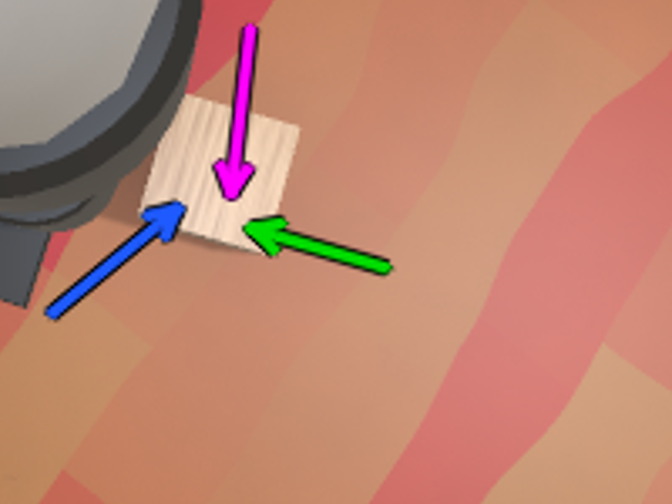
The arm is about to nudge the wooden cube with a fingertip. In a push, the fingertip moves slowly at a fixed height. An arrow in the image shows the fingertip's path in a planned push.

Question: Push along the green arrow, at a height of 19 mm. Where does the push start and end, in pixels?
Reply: From [385, 267] to [251, 228]

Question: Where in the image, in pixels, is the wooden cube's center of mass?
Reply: [216, 176]

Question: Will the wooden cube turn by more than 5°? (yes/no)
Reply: yes
